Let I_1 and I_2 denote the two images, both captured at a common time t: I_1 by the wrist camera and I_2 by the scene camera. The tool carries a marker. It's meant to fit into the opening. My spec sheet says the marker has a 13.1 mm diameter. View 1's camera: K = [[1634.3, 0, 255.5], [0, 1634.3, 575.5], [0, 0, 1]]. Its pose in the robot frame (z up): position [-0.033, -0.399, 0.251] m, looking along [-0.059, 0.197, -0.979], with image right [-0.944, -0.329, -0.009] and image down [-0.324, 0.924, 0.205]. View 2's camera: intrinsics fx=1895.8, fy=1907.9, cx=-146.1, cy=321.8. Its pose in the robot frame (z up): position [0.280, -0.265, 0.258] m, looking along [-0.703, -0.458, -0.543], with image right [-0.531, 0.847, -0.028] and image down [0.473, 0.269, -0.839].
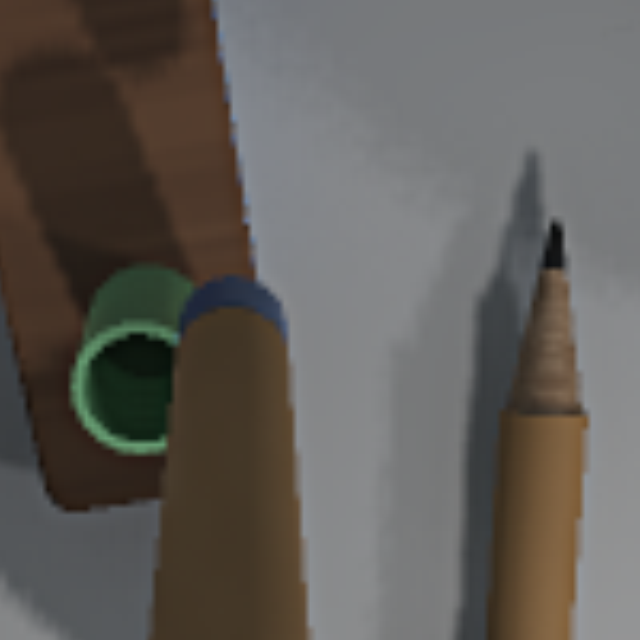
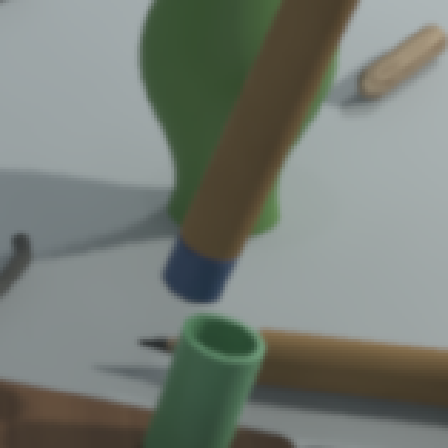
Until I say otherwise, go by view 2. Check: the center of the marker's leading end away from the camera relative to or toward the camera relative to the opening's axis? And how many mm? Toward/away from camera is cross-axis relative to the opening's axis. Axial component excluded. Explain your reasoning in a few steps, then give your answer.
View 2: leading end at (189, 288), opening at (223, 337)
View 1: leading end at (232, 325), opening at (140, 388)
Let g be the gap along the axis, d the offset away from view 2's camera, and s the offset to the right in view 2
s ≈ -9.7 mm
In view 2 it looks 7.1 mm out along the axis: 0.86 g + 0.51 d + 0.01 s = 7.1
In view 1 it looks 10.1 mm across the axis (right is positive): 1.0 d + 0.05 s = 10.1
Solving: g = 2.1 mm, d = 10.6 mm
=> 10.6 mm away
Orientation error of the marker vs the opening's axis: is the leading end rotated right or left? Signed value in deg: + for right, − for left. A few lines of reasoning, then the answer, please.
Leading end at (189, 288)
50 mm back along its center line: (285, 78)
If it were straight, that would be at (263, 69)
The difference has a component of 23.4 px right
At about 5.34 px/mm, that's 23.4 / 5.34 = 4.4 mm
Its tail end leans asin(4.4 / 50) = 5° that way, so its leading end points left
=> -5
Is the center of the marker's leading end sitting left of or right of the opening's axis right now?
left
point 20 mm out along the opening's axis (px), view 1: (132, 442)
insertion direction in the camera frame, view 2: [-0.18, 0.82, 0.55]
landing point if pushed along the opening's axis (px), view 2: (186, 296)
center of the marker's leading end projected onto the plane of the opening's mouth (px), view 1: (232, 321)
